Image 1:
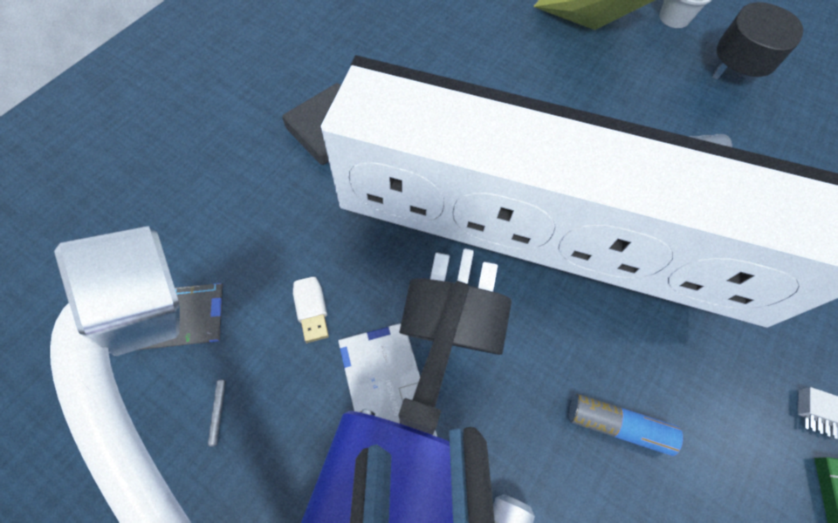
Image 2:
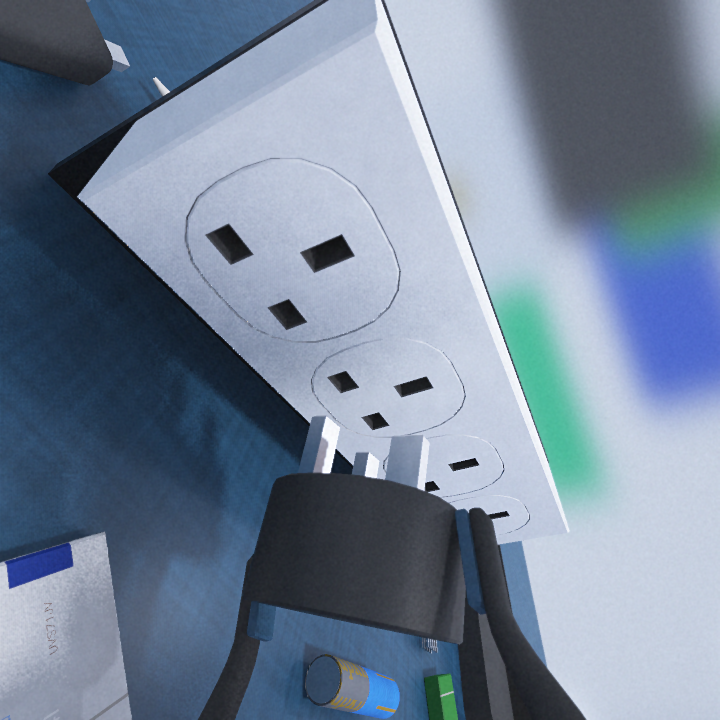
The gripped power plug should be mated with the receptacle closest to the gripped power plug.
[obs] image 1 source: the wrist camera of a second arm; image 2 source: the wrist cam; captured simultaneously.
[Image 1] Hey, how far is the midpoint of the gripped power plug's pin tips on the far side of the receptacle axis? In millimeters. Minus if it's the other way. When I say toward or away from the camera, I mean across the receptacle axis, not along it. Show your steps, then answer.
Image 1: leading end at (467, 254), receptacle at (502, 222)
Image 2: leading end at (382, 438), receptacle at (389, 394)
Let g be the gap along the axis, d the offset away from image 1's camera, and s the offset to the right in image 1
s ≈ -11.0 mm
In image 1 it looks 17.1 mm out along the axis: 0.85 g + 0.52 d + 0.02 s = 17.1
In image 2 it looks -2.5 mm across the axis (right is positive): -0.93 d + 0.38 s = -2.5
Solving: g = 21.5 mm, d = -1.8 mm
Final answer: -1.8

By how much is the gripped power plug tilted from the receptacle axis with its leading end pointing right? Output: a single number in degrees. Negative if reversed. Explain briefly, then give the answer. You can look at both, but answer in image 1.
Leading end at (467, 254)
10 mm back along its center line: (463, 277)
If it were straight, that would be at (461, 274)
The difference has a component of 1.8 px right
At about 2.33 px/mm, that's 1.8 / 2.33 = 0.8 mm
Its rear end leans asin(0.8 / 10) = 5° that way, so its leading end points left
Final answer: -5

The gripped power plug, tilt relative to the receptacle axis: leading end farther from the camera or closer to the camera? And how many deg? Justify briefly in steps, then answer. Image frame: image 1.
Leading end at (467, 254)
10 mm back along its center line: (463, 277)
If it were straight, that would be at (461, 274)
The difference has a component of 2.4 px farther from the camera
At about 0.95 px/mm, that's 2.4 / 0.95 = 2.5 mm
Its rear end leans asin(2.5 / 10) = 14° that way, so its leading end points closer to the camera
Final answer: Closer, 14°
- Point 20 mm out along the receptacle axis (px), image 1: (492, 260)
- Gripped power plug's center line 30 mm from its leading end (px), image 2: (360, 571)
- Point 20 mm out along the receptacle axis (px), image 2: (393, 455)
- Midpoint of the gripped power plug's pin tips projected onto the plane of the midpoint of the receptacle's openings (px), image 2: (378, 370)
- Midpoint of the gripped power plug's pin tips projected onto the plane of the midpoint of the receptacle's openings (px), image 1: (479, 214)

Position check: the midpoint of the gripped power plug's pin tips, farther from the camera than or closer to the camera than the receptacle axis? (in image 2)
Closer
